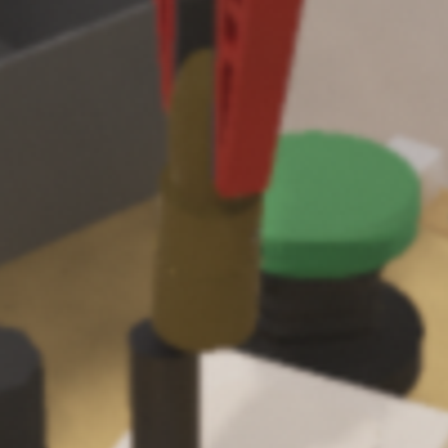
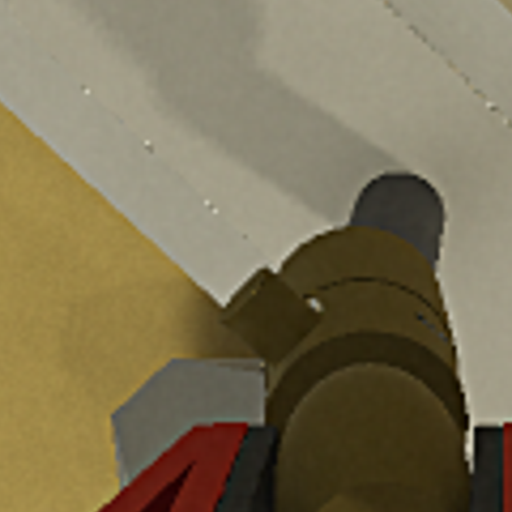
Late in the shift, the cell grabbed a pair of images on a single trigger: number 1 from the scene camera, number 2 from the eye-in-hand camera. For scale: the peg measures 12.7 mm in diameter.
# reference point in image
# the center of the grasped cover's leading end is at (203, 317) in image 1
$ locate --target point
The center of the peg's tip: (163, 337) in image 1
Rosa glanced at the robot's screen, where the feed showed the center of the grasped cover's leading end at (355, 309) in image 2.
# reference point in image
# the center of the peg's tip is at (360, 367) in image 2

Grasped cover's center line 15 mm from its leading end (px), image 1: (207, 252)
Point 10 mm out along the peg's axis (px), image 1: (162, 289)
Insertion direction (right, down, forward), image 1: [0.02, 0.83, 0.56]
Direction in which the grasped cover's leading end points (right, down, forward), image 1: [-0.03, 0.75, 0.66]
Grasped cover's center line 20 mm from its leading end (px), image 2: (362, 383)
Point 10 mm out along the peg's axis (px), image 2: (350, 405)
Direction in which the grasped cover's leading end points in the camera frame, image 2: [-0.13, -0.20, 0.97]
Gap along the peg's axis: 2.2 mm
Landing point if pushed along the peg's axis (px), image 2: (357, 302)
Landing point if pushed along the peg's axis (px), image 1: (203, 328)

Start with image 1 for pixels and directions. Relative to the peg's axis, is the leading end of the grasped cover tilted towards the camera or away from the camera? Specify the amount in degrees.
7° away

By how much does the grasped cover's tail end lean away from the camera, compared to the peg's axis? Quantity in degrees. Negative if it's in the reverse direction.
-7

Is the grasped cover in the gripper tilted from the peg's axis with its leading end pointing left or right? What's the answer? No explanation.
Left

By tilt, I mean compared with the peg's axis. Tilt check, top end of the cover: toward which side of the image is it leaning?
Right

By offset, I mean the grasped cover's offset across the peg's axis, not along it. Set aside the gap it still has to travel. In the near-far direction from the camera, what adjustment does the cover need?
Move it nearer the camera.

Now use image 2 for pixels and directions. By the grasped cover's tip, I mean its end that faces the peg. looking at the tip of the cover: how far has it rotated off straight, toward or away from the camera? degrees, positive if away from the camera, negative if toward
+3°
